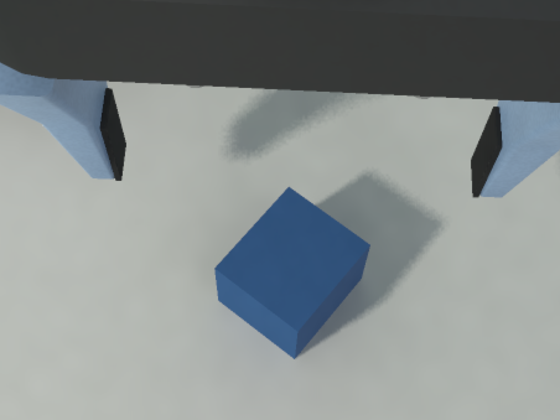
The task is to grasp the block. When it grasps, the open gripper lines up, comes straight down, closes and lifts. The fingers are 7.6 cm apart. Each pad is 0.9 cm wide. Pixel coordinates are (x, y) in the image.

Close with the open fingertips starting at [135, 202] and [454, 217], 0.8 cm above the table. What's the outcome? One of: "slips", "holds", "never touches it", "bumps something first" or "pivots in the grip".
slips
